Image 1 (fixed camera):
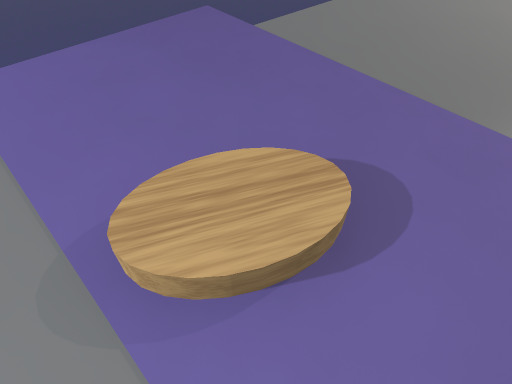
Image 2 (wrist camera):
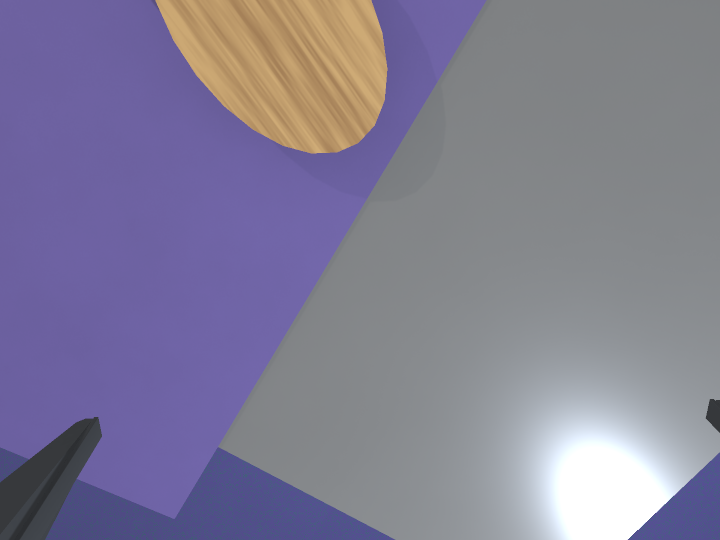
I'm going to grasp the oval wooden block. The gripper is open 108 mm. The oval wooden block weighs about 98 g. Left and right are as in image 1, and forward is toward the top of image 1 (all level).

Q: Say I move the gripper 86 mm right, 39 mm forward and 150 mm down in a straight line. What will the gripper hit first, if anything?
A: Nothing
